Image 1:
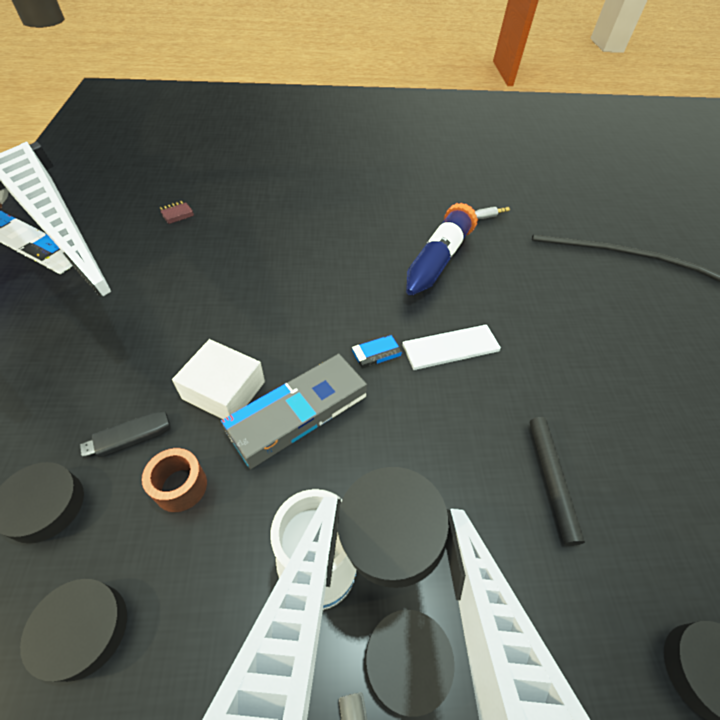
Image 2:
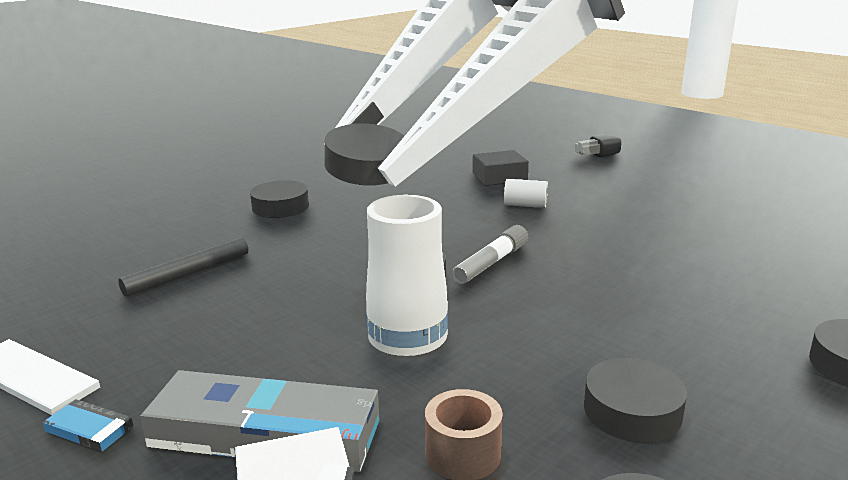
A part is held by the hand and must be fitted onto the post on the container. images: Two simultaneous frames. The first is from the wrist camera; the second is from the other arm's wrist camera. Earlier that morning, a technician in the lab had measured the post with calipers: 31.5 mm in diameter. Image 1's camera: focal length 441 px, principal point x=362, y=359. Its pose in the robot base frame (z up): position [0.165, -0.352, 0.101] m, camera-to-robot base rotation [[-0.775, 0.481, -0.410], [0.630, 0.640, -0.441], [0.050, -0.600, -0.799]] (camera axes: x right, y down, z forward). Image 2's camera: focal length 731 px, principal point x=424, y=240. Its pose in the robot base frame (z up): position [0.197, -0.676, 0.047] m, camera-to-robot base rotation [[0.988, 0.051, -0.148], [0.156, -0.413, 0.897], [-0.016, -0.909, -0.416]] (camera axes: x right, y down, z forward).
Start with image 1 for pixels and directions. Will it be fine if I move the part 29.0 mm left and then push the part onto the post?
No. Tilt the part's top 11 degrees right, pivoting on its leading end. Then make that move, and guide it straight on.
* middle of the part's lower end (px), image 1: x=394, y=530
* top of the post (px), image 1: x=313, y=530
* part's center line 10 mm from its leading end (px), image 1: x=392, y=520
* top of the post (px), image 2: x=404, y=207
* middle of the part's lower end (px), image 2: x=365, y=165
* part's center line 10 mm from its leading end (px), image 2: x=366, y=145
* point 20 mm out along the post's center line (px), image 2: x=402, y=162
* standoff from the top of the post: 11.0 mm
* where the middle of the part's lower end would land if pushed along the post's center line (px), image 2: x=366, y=188
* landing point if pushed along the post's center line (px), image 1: x=391, y=538
